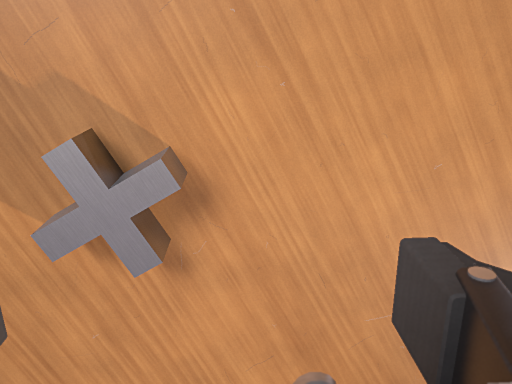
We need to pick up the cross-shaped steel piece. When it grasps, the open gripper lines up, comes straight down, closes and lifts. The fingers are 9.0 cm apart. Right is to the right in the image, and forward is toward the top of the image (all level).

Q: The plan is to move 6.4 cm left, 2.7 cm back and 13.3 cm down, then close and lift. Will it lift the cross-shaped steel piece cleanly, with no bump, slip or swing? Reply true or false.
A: true
